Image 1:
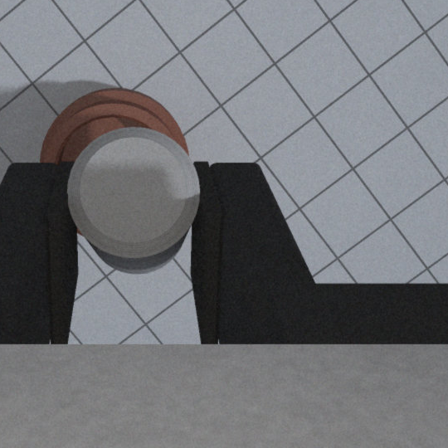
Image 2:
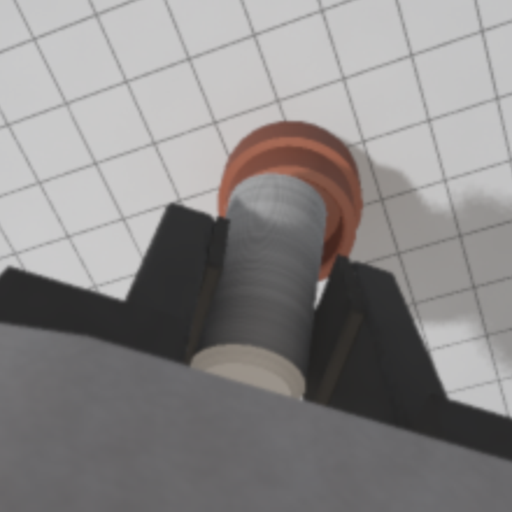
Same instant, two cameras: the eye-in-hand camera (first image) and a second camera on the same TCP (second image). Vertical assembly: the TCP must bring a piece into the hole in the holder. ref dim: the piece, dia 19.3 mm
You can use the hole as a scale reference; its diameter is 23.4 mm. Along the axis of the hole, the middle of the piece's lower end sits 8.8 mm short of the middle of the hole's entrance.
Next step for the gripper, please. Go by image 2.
Tilt the piece's back end 4° right and 19° closer to the camera, pivoting on its tip. Move the piece 2 mm right and 10 mm farther from the camera. Then guide it straight in.
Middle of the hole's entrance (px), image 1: (113, 174)
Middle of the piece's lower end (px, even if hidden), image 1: (137, 225)
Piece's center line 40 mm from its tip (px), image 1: (133, 193)
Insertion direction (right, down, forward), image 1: [0.00, -0.20, 0.98]
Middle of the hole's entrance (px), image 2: (288, 230)
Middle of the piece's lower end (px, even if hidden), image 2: (278, 204)
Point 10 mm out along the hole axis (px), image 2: (287, 251)
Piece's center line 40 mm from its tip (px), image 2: (247, 370)
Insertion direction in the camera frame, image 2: [0.05, -0.50, 0.87]
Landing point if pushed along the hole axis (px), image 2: (280, 186)
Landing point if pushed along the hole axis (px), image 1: (136, 216)
